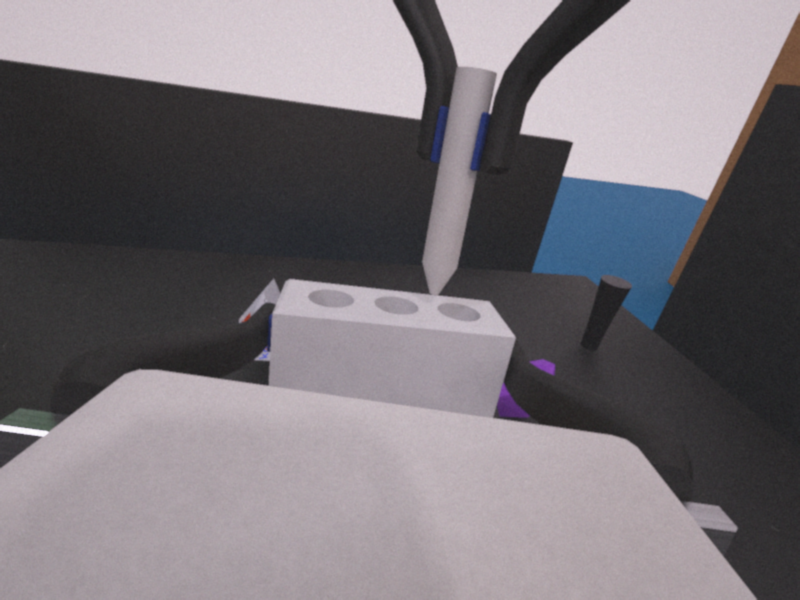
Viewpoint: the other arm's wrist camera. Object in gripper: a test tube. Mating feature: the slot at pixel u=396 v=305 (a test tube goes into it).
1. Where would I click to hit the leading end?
[434, 293]
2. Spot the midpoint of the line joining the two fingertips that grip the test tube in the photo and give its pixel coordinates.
[461, 166]
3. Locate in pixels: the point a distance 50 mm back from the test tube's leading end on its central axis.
[467, 119]
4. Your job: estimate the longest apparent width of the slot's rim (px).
45 px
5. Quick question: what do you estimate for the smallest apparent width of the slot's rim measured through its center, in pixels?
17 px
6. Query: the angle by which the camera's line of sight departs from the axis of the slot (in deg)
68°
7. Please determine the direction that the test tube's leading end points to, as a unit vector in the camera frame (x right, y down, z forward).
[-0.15, 0.92, 0.36]
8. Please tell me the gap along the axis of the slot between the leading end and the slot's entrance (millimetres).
4.8 mm
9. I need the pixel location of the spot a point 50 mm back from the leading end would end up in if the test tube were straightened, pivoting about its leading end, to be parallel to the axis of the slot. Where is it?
[468, 119]
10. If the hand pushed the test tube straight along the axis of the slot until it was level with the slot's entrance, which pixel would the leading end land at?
[431, 307]
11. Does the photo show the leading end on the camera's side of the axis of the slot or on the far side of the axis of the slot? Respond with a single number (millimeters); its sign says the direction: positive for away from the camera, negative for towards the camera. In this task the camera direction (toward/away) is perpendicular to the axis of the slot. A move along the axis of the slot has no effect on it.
3.0
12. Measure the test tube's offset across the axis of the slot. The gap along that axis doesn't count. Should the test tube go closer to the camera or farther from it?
Closer
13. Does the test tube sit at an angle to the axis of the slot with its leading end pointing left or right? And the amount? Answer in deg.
0°
